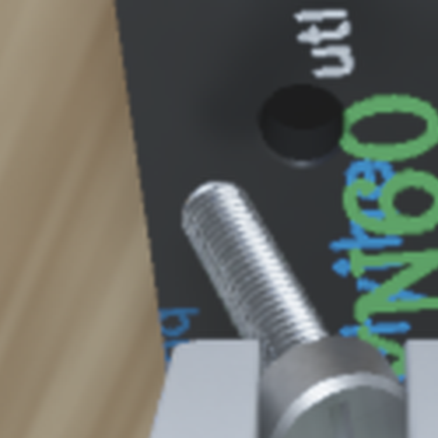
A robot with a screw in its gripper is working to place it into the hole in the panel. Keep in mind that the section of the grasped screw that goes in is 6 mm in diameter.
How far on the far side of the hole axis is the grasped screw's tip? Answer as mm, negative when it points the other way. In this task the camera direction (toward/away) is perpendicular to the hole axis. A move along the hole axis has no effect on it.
3.9
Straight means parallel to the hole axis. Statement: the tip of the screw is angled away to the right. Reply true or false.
false
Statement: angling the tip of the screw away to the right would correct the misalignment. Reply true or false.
true
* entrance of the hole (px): (302, 125)
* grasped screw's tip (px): (214, 210)
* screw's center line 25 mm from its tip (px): (316, 392)
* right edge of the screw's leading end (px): (247, 205)
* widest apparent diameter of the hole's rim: 86 px
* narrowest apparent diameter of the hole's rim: 75 px
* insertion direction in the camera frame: [0.01, -0.37, 0.93]
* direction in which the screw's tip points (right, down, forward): [-0.34, -0.39, 0.86]
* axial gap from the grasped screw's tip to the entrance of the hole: 7.9 mm
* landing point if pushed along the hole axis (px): (219, 160)
